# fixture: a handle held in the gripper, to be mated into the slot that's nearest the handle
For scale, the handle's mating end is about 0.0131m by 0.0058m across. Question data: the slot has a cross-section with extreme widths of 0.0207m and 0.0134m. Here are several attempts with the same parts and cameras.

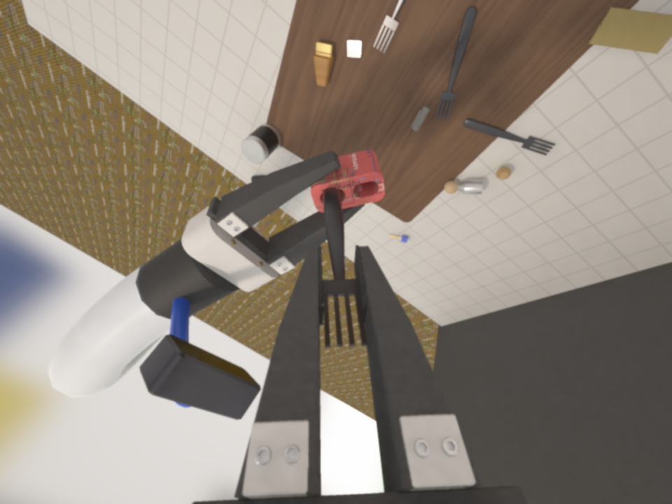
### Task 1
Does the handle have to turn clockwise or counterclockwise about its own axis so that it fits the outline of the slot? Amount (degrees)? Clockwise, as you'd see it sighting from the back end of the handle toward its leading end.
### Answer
counterclockwise, 13°

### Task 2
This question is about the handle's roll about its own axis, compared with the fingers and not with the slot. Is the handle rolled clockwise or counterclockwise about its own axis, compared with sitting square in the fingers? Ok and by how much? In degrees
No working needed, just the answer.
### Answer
0°

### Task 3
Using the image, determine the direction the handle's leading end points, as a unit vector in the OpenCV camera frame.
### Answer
[-0.05, -0.69, 0.72]

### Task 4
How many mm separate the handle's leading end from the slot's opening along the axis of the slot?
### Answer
1.2 mm

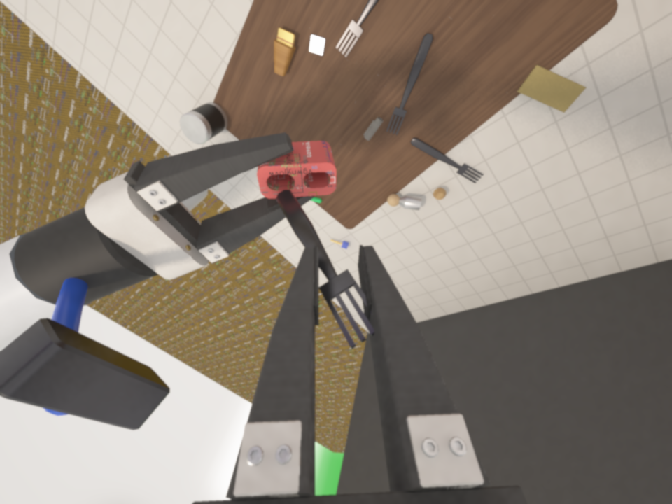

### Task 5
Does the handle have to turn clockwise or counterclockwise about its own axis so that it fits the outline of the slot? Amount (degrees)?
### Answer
clockwise, 22°

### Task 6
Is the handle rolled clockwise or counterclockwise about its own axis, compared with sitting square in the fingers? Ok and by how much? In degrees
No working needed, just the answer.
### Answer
counterclockwise, 22°

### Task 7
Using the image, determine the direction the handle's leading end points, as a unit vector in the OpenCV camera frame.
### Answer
[-0.41, -0.64, 0.65]

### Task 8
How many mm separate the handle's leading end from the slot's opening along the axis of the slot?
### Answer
1.3 mm

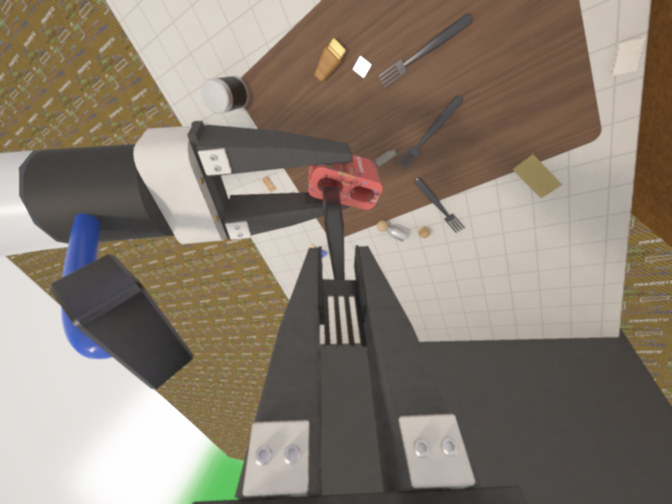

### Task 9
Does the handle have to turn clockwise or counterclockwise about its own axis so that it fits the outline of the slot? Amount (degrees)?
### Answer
clockwise, 12°

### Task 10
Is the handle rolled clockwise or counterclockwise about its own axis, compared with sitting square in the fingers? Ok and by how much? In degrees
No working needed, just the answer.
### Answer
clockwise, 6°

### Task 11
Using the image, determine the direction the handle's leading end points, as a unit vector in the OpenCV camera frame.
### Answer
[-0.06, -0.70, 0.72]

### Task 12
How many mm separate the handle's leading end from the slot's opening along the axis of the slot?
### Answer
3.1 mm
